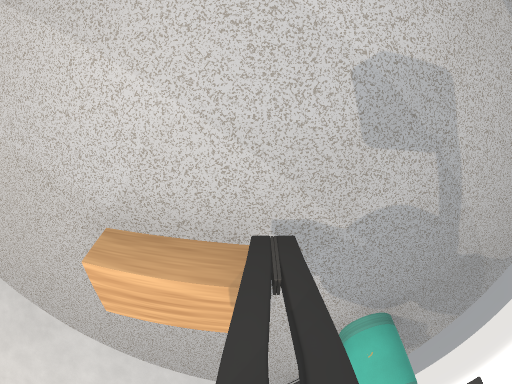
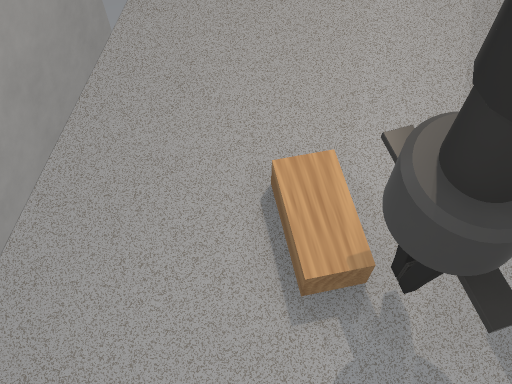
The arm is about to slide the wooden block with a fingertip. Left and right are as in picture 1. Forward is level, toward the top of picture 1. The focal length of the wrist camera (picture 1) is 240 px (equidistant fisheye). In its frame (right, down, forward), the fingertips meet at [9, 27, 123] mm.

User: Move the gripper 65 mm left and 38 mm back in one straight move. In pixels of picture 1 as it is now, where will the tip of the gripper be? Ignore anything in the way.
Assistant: [168, 285]

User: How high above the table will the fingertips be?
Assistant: 22 mm

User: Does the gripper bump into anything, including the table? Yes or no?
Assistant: Yes

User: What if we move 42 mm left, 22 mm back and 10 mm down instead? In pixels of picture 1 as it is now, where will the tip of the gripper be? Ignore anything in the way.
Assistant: [201, 260]

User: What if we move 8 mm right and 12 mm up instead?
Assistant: [291, 259]

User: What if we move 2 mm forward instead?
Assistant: [273, 240]

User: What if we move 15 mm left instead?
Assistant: [244, 243]

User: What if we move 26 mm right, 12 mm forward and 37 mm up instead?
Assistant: [347, 277]
